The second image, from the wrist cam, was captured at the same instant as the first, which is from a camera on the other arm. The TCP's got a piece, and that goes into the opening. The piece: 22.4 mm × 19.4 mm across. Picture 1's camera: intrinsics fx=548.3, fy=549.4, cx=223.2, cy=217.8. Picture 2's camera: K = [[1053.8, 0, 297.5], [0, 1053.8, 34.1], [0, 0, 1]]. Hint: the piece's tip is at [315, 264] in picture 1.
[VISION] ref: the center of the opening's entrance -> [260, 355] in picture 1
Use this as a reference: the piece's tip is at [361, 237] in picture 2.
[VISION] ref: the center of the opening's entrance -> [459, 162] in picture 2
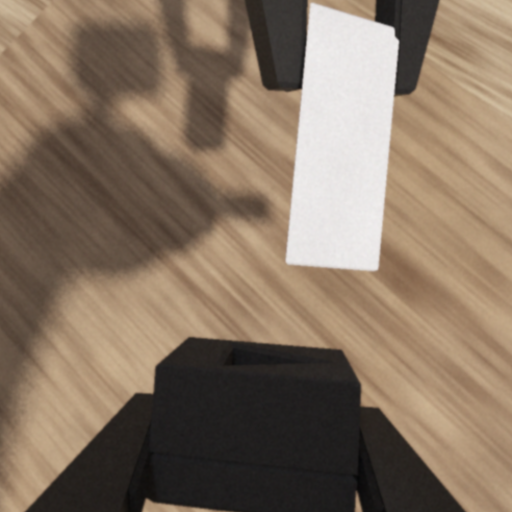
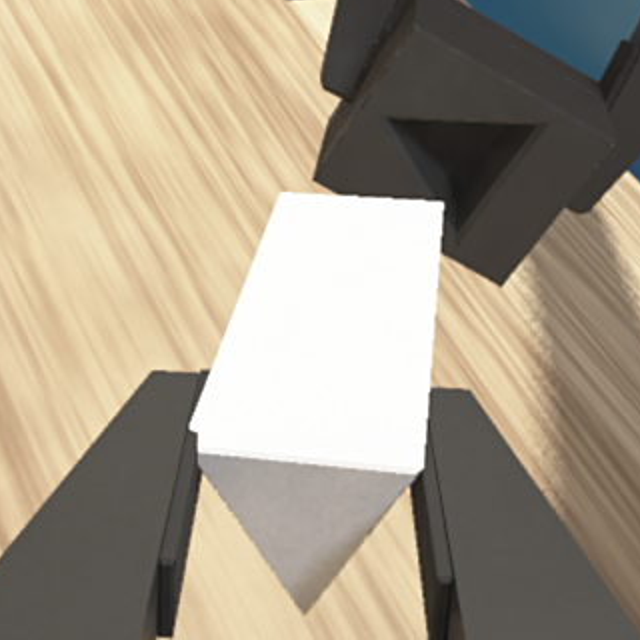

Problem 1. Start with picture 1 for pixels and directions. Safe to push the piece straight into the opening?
Not yet. Swing the piece's tail end 2.2 degrees left, pivoting on its leading end. Move the piece 10.2 mm left and 9.4 mm toward the camera. Then guide it straight in.
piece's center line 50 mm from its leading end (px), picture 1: [337, 34]
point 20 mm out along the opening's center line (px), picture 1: [266, 254]
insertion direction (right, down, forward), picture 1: [-0.06, 1.00, -0.05]
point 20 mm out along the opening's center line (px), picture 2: [459, 231]
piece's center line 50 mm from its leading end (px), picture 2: [304, 499]
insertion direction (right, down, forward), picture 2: [0.14, -0.36, 0.92]
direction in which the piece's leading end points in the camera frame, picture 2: [0.16, -0.32, 0.93]
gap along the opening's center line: 18.4 mm
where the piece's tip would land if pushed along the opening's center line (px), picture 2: [371, 174]
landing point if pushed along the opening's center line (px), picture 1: [311, 351]
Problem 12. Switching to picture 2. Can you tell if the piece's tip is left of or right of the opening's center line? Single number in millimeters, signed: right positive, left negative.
-13.4
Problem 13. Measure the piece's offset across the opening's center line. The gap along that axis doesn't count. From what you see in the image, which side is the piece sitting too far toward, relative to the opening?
The left
